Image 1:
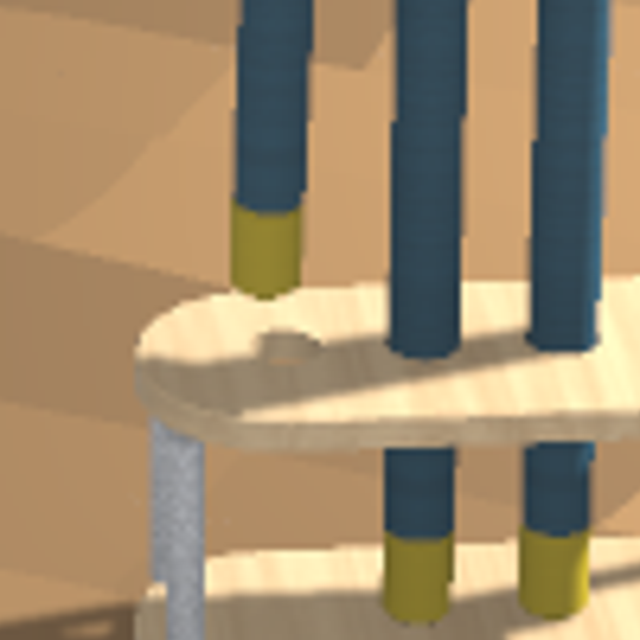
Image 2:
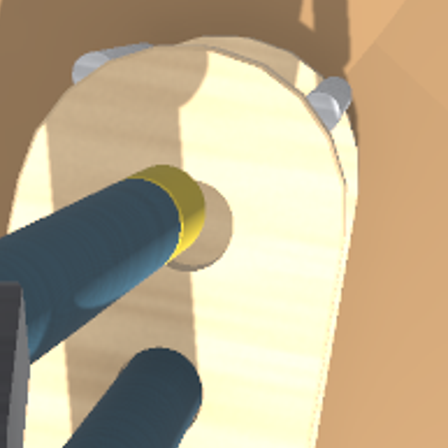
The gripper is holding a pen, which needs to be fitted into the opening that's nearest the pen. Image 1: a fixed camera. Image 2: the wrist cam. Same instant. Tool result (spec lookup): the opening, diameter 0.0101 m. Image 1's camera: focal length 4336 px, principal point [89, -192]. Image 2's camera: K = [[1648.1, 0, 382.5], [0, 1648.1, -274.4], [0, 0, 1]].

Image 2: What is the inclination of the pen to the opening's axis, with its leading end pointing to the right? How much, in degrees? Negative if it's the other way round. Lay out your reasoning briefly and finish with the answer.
Leading end at [164, 209]
30 mm back along its center line: [88, 254]
If it were straight, that would be at [113, 252]
The difference has a component of 24.7 px to the left
At about 11.1 px/mm, that's 24.7 / 11.1 = 2.2 mm
Its back end leans asin(2.2 / 30) = 4° that way, so its leading end points to the right
Answer: 4
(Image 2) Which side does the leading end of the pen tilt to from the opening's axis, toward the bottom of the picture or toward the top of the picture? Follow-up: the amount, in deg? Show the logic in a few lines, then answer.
Leading end at [164, 209]
30 mm back along its center line: [88, 254]
If it were straight, that would be at [113, 252]
The difference has a component of 2.6 px toward the bottom of the picture
At about 11.57 px/mm, that's 2.6 / 11.57 = 0.2 mm
Its back end leans asin(0.2 / 30) = 0° that way
Answer: 0°
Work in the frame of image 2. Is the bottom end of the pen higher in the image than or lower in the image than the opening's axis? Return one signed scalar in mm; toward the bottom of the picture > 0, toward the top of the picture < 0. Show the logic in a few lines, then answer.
Leading end at [164, 209], opening at [189, 225]
Gap along the axis ≈ 10.1 mm
Pushed straight in, it lands at [177, 197]
Its miss has a component of 28.1 px toward the top of the picture
Scale that way ≈ 9.11 px/mm
Offset = 28.1 / 9.11 = 3.1 mm
Answer: -3.1
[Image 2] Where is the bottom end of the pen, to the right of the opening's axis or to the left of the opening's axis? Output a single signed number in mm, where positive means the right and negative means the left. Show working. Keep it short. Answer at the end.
Leading end at [164, 209], opening at [189, 225]
Gap along the axis ≈ 10.1 mm
Pushed straight in, it lands at [177, 197]
Its miss has a component of 11.9 px to the left
Scale that way ≈ 8.78 px/mm
Offset = 11.9 / 8.78 = 1.4 mm
Answer: -1.4
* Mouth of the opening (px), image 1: [283, 347]
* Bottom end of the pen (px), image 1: [264, 285]
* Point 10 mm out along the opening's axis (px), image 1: [284, 278]
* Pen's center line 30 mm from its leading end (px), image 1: [273, 81]
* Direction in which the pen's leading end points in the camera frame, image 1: [-0.02, 0.91, 0.41]
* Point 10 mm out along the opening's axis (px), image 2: [176, 238]
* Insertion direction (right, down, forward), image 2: [0.02, 0.16, 0.99]
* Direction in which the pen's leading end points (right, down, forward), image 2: [0.10, 0.15, 0.98]
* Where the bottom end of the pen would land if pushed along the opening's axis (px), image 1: [264, 354]
